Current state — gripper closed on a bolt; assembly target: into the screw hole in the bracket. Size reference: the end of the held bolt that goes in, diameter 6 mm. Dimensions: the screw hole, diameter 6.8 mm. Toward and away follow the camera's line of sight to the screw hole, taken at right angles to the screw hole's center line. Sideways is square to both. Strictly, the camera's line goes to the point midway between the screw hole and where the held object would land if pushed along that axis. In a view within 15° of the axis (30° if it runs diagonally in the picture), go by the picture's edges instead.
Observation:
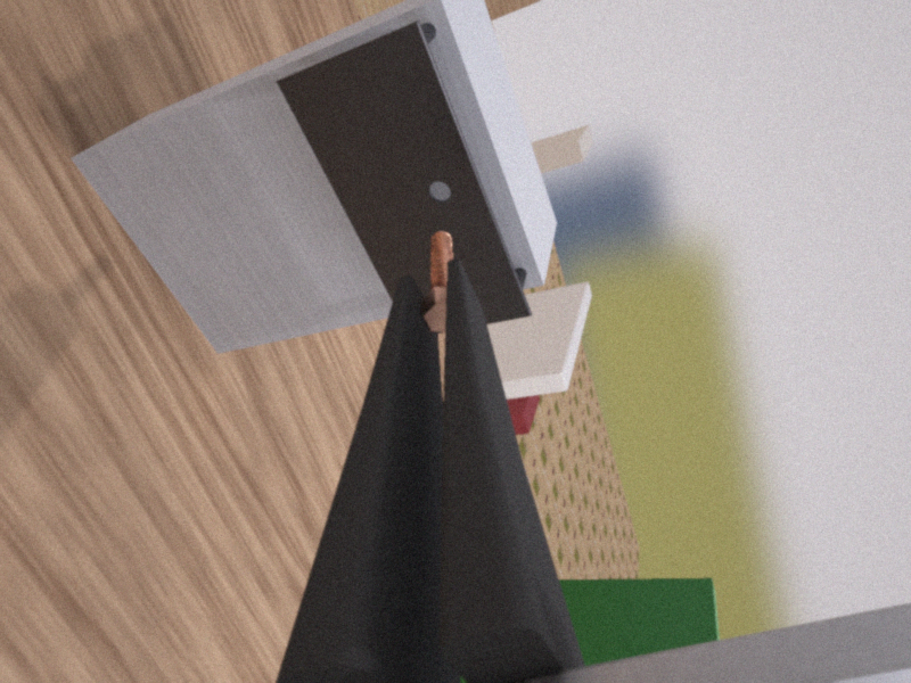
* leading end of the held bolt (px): (441, 240)
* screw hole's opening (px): (439, 192)
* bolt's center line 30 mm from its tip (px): (443, 302)
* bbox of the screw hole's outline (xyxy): [429, 181, 450, 202]
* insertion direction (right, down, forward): [0.22, -0.62, 0.76]
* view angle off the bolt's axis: 30 degrees
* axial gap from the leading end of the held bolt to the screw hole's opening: 21.1 mm
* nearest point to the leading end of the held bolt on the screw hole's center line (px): (421, 224)
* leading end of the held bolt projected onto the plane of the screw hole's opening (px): (457, 206)
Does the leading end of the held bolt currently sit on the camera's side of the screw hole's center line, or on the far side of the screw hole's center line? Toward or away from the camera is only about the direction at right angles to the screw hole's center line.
far side
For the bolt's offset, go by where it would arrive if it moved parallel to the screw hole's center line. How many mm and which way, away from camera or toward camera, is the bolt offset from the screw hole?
1.3 mm away from the camera.
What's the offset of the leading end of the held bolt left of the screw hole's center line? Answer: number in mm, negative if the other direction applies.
-6.8
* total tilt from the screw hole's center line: 15 degrees
